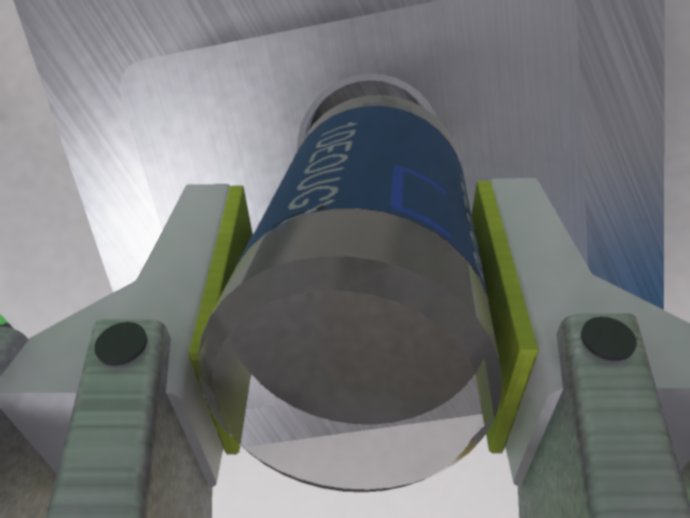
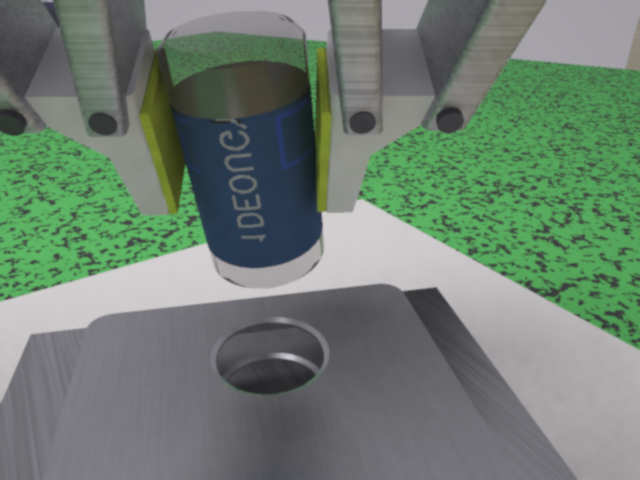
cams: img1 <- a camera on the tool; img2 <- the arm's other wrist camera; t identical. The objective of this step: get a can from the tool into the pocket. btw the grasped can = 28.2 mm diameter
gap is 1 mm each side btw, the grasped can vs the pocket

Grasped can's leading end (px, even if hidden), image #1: [378, 174]
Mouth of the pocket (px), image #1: [369, 150]
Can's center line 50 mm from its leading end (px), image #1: [349, 364]
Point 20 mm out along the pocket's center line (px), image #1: [371, 166]
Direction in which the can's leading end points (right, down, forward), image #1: [0.11, -0.50, 0.86]
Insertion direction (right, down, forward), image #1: [0.02, -0.33, 0.94]
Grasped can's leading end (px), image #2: [269, 255]
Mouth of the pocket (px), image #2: [270, 352]
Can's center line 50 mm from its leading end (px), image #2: [234, 58]
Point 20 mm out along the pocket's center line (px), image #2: [267, 292]
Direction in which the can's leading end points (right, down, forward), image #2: [0.07, 0.78, 0.63]
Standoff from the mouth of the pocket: 30.8 mm
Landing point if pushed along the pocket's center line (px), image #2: [273, 350]
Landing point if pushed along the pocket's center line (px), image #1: [374, 147]
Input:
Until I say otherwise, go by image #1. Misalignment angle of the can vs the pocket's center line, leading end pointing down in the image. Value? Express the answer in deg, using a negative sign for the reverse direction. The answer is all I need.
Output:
-10.5
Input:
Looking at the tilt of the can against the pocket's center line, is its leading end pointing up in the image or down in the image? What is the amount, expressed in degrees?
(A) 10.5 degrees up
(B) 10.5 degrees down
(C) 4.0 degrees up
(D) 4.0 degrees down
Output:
A
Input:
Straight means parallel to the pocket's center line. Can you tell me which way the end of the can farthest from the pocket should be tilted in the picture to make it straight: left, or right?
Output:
Right
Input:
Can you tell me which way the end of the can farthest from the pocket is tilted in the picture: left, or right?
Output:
Left
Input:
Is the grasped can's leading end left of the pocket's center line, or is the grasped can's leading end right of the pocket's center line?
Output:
Right
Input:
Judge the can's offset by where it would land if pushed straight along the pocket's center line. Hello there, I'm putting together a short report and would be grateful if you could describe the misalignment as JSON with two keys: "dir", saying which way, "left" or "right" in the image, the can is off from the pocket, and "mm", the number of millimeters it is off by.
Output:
{"dir": "right", "mm": 0.9}
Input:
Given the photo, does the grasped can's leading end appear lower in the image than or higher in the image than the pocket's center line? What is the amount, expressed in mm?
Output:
Higher, 0.7 mm
